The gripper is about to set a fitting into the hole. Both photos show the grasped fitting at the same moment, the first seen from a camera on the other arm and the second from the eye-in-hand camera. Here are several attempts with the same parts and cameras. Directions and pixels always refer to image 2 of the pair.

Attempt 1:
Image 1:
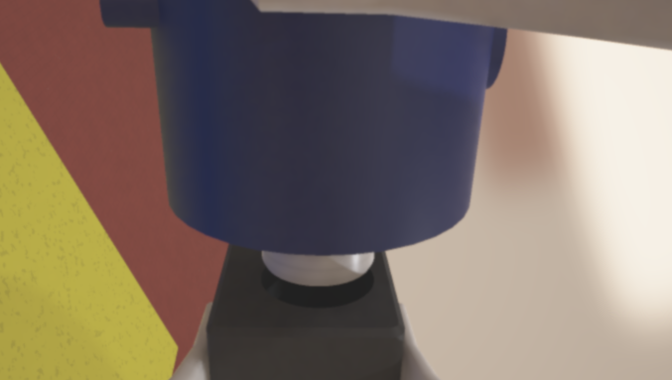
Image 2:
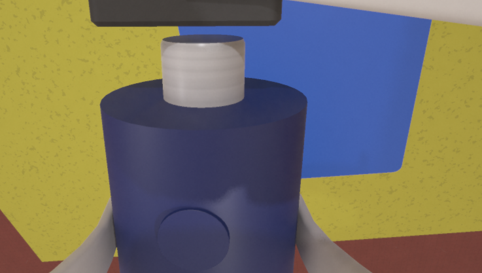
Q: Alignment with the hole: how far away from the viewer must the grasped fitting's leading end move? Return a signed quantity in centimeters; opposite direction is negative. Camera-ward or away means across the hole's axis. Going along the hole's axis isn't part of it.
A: 0.00
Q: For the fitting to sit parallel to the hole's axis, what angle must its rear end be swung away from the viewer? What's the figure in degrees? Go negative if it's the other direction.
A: 0
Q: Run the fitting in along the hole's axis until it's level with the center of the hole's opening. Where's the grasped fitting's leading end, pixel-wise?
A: (202, 21)
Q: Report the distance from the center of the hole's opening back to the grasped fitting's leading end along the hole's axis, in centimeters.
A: 0.44 cm

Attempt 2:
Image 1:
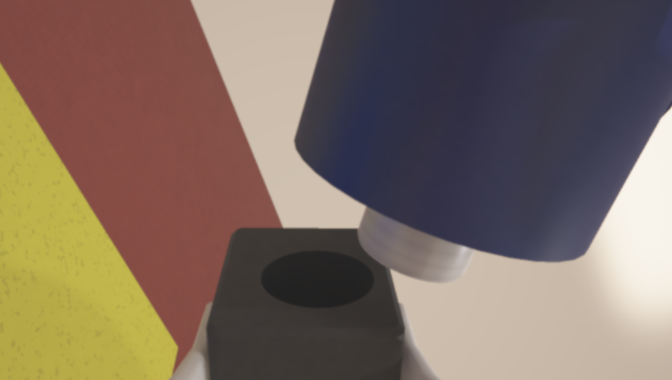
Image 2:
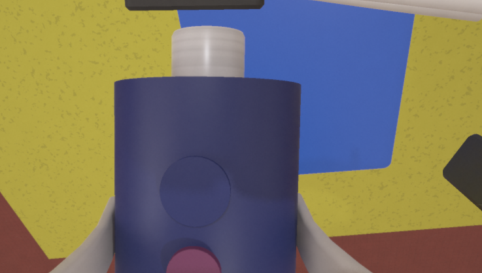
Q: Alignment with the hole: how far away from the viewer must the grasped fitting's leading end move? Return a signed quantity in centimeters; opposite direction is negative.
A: +1.87
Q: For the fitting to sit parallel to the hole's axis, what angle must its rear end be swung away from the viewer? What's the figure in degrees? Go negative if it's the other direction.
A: +16
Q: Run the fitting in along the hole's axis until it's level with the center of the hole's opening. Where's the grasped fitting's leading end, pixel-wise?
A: (208, 10)
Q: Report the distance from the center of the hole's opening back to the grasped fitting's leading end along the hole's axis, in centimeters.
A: 0.71 cm

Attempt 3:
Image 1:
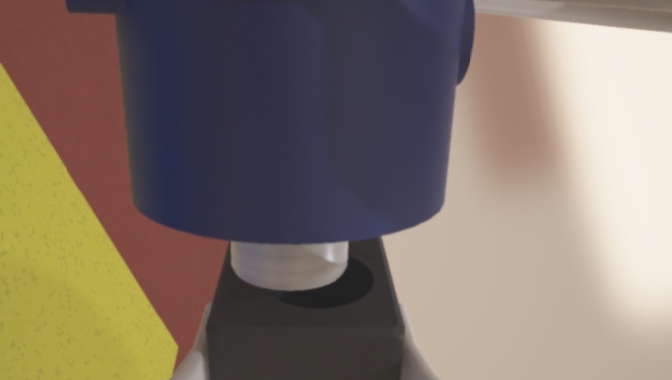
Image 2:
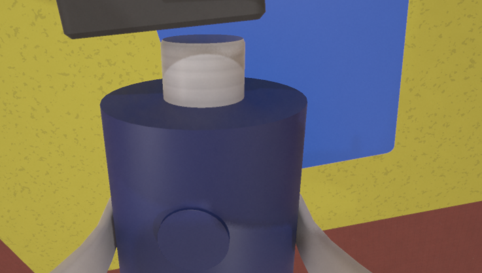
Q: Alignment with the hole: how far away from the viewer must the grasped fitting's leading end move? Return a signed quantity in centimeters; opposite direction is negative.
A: -0.53
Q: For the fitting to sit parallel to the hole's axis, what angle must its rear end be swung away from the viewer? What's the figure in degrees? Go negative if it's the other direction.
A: 0
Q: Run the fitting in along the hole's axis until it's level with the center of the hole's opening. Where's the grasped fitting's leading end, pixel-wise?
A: (200, 19)
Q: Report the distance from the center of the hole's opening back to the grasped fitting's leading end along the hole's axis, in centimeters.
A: 0.51 cm

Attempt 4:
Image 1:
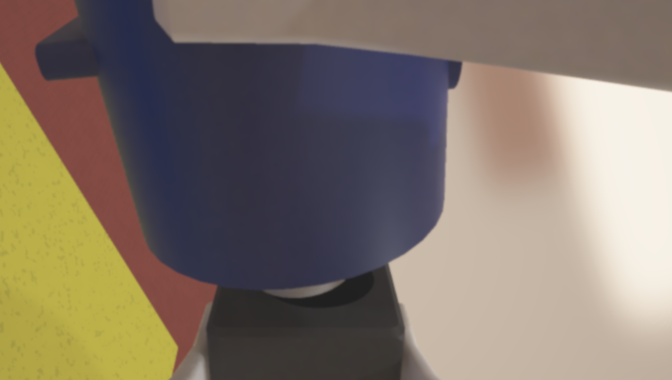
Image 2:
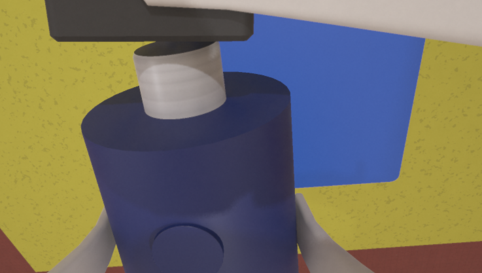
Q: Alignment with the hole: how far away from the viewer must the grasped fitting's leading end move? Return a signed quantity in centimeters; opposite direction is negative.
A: -0.34
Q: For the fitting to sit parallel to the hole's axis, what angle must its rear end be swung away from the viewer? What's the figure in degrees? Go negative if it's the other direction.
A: -5
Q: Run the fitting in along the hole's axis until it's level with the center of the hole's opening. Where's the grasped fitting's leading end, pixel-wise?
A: (175, 34)
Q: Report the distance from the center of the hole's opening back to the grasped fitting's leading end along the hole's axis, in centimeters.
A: 0.28 cm

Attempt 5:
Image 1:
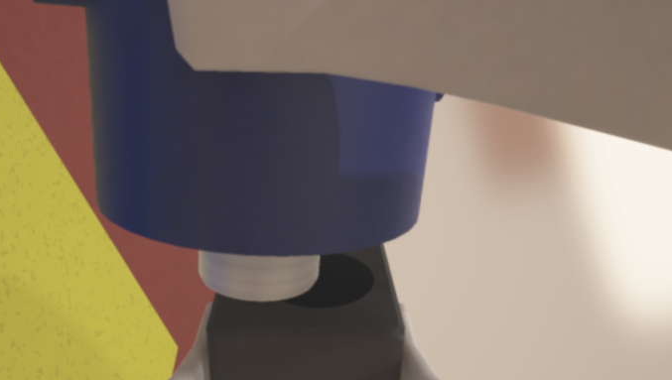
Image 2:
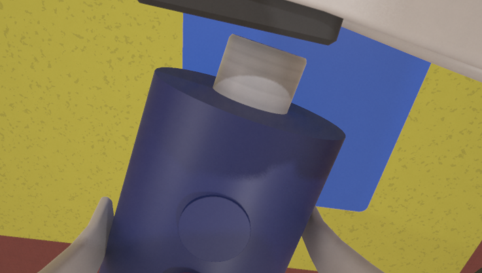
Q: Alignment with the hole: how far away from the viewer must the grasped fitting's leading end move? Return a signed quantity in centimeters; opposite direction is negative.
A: -1.20
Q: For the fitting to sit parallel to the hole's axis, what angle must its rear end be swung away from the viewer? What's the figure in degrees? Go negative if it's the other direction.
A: +4
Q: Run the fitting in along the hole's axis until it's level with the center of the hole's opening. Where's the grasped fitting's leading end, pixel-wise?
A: (273, 28)
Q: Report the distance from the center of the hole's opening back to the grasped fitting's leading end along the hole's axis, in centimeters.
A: 0.49 cm

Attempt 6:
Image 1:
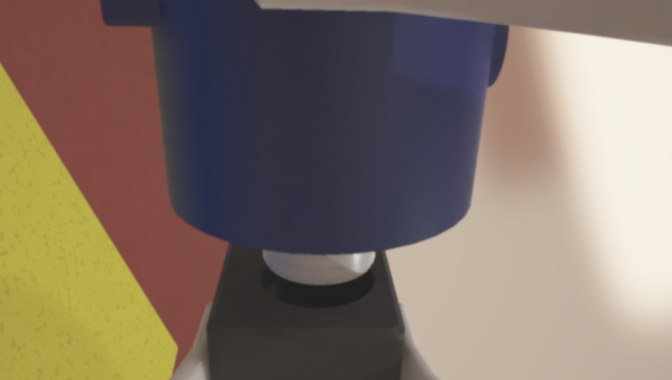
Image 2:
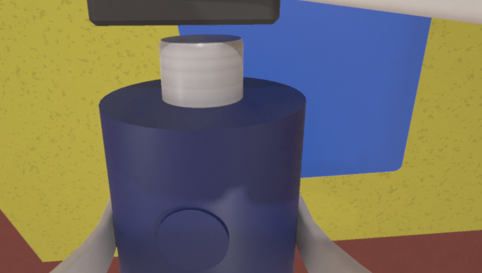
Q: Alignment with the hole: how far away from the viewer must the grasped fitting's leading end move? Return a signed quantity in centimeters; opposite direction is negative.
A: +0.02
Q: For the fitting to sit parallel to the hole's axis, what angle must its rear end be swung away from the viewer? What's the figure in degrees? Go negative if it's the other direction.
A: 0
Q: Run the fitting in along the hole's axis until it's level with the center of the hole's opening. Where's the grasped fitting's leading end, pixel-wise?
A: (200, 20)
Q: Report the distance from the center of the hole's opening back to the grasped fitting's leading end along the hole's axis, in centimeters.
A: 0.46 cm
